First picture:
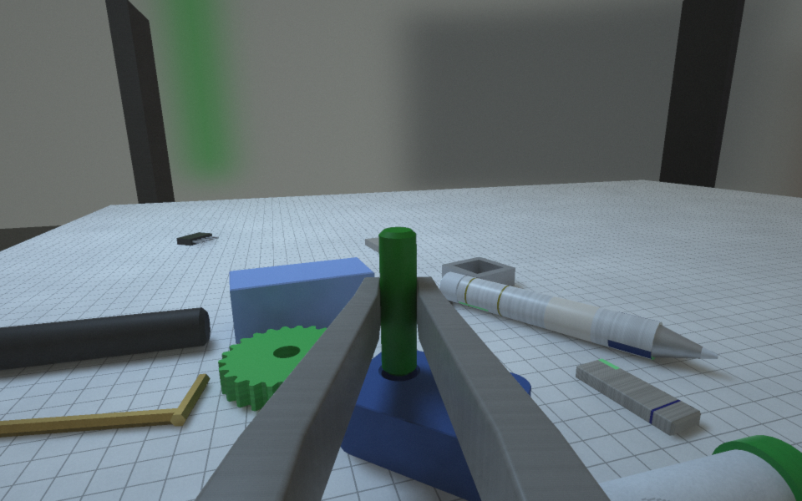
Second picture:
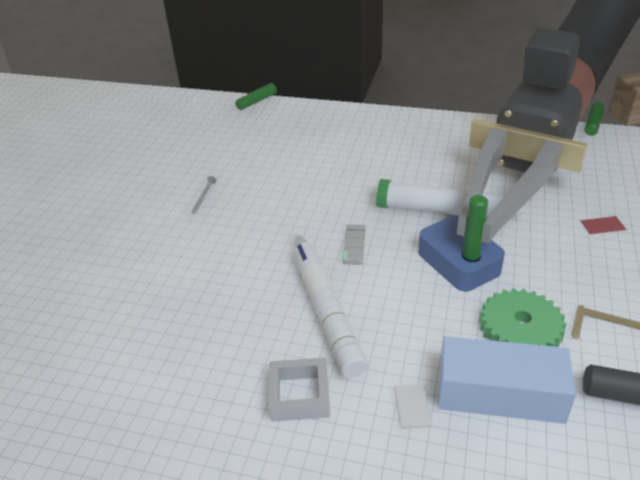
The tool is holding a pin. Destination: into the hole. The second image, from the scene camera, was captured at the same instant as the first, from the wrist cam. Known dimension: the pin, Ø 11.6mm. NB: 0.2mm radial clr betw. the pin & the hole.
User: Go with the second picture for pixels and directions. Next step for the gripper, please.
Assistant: It's lined up and straight, so push it straight in.
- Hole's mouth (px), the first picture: (399, 370)
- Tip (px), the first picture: (399, 369)
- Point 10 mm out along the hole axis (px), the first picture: (398, 342)
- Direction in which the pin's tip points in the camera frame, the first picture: [0.01, 0.97, 0.26]
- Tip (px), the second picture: (471, 255)
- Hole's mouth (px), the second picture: (471, 255)
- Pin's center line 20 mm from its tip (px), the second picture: (474, 232)
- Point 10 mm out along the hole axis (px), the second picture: (473, 244)
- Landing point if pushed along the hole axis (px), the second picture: (471, 255)
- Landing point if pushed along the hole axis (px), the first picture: (399, 369)

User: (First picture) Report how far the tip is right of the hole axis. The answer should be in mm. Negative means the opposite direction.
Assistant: 0.0
